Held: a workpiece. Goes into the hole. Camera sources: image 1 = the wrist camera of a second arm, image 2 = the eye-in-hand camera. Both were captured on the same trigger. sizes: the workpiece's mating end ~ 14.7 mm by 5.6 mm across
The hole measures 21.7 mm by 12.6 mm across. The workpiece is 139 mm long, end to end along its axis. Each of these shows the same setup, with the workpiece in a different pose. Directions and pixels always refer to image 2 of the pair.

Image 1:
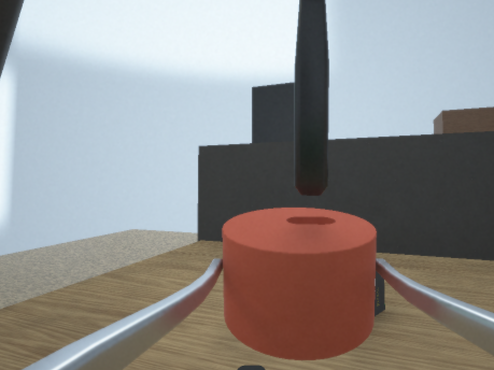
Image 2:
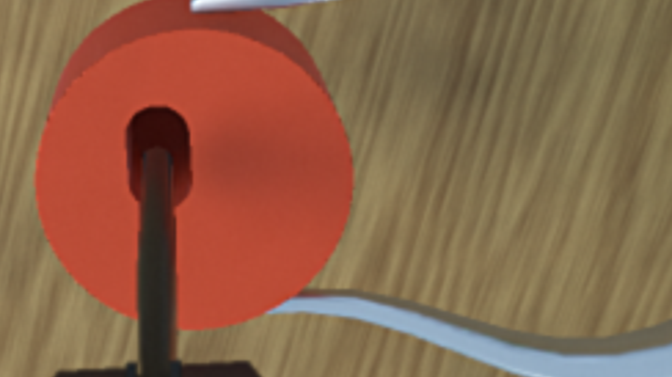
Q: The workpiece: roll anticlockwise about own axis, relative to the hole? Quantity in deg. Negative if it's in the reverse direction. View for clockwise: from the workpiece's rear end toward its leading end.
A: 0

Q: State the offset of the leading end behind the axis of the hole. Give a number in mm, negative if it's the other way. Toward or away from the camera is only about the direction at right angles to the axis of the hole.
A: 0

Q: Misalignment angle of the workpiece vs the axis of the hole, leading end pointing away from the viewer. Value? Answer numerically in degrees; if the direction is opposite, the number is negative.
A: 0
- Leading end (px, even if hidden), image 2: (158, 178)
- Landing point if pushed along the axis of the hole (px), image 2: (159, 158)
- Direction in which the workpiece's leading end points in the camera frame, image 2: [-0.03, -0.33, 0.94]
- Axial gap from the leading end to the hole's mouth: 12 mm

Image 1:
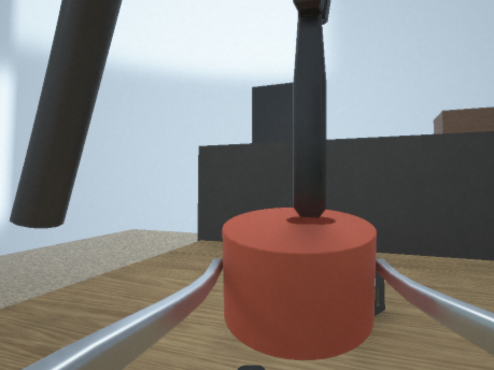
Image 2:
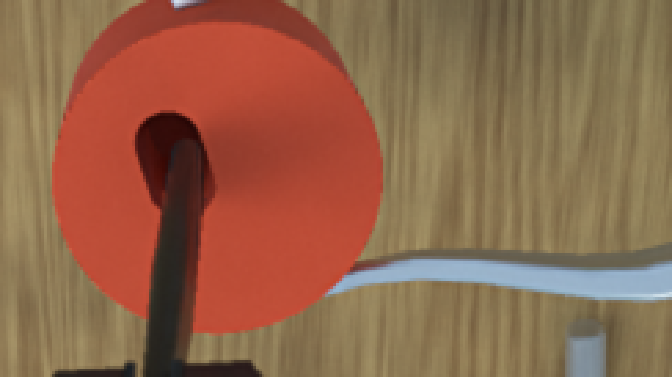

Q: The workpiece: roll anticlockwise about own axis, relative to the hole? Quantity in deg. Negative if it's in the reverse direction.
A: -14

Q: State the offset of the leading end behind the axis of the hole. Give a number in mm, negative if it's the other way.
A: 0

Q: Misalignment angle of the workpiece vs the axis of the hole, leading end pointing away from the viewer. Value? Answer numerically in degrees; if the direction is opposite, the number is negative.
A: -1
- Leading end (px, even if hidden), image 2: (188, 169)
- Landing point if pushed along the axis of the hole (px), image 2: (188, 165)
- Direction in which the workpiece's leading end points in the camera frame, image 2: [0.03, -0.35, 0.94]
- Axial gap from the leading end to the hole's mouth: 2 mm

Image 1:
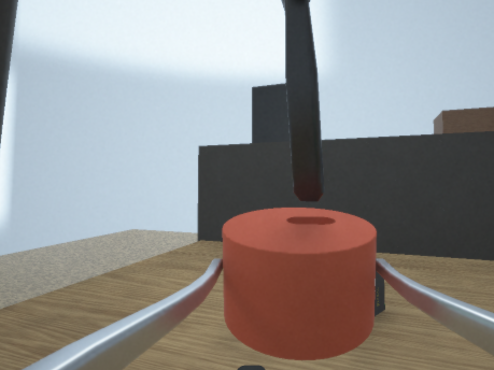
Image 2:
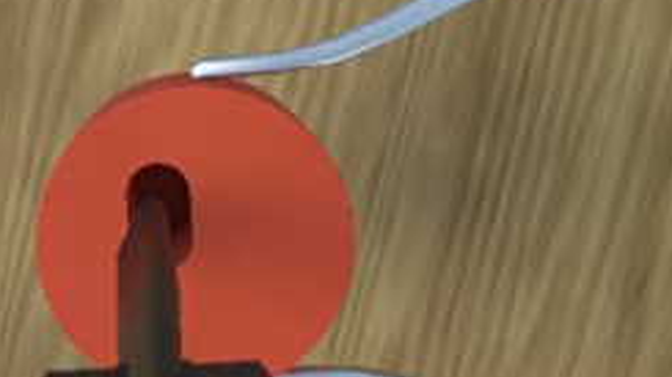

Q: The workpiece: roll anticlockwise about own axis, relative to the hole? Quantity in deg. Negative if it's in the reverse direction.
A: -28

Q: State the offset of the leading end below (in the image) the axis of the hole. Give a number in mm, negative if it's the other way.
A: +1

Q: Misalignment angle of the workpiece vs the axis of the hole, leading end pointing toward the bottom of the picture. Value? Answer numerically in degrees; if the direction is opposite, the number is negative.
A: -4
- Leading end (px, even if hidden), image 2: (141, 229)
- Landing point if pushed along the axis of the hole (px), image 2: (142, 221)
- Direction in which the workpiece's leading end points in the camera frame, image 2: [-0.07, -0.22, 0.97]
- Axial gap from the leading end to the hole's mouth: 8 mm

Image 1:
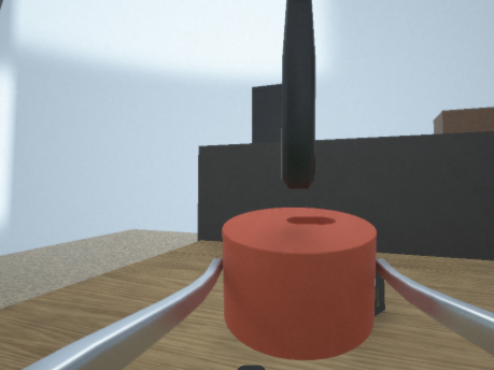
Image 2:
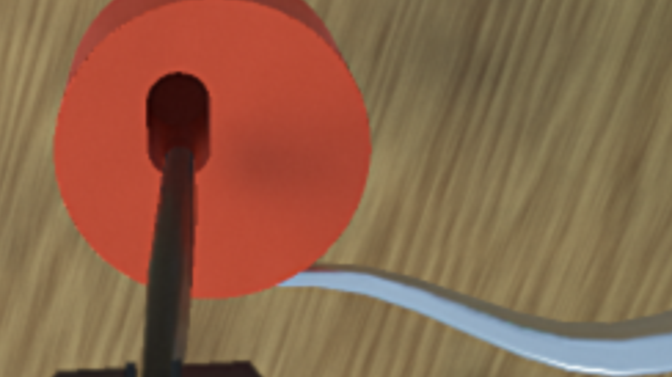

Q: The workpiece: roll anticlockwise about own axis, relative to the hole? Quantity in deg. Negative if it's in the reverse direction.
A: +2

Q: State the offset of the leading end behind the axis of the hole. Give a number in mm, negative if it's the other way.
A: +6

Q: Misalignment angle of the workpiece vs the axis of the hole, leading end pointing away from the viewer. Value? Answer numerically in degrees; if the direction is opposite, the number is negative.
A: 0
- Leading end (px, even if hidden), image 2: (181, 177)
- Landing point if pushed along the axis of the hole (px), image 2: (180, 152)
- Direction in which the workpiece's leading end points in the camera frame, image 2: [0.02, -0.33, 0.94]
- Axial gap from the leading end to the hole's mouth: 14 mm
